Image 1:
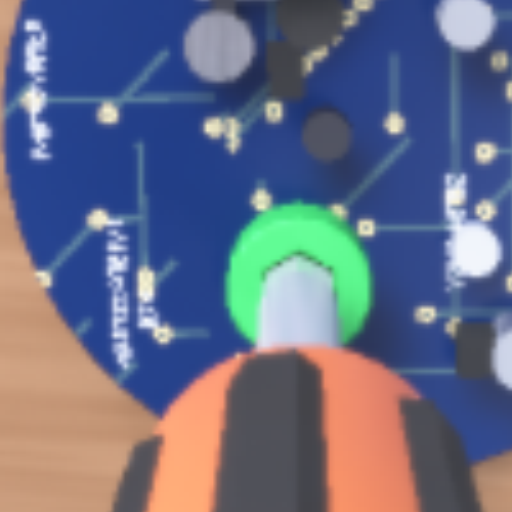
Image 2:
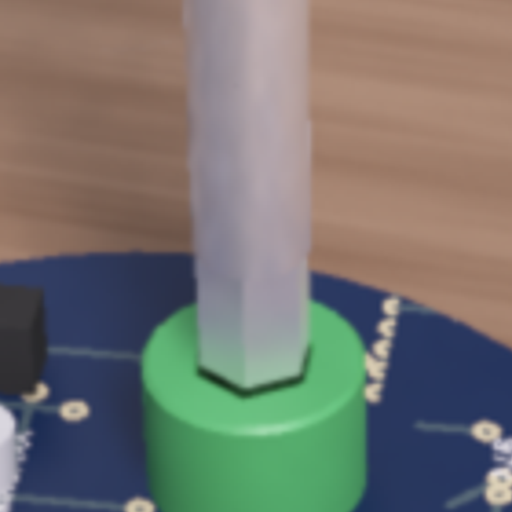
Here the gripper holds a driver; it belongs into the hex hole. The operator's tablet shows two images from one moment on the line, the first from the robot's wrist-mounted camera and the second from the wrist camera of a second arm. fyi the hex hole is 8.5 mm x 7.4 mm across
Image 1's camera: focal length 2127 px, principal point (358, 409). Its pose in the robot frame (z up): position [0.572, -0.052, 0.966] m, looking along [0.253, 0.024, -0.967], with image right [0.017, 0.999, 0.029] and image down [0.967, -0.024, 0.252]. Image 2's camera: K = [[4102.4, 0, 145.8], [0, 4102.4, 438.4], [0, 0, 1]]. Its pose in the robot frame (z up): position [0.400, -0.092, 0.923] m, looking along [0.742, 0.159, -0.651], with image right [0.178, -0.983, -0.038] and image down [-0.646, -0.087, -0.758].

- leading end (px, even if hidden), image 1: (298, 291)
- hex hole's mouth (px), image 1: (299, 291)
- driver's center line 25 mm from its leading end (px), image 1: (299, 342)
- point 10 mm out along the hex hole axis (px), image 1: (299, 310)
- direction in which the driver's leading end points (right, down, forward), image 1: [-0.03, -0.25, 0.97]
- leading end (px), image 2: (254, 356)
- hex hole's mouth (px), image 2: (253, 357)
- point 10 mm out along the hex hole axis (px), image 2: (250, 244)
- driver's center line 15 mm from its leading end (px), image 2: (250, 184)
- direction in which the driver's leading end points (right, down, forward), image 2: [0.04, 0.76, 0.65]
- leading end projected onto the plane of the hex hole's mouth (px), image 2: (254, 358)
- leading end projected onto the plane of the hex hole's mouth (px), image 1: (298, 290)
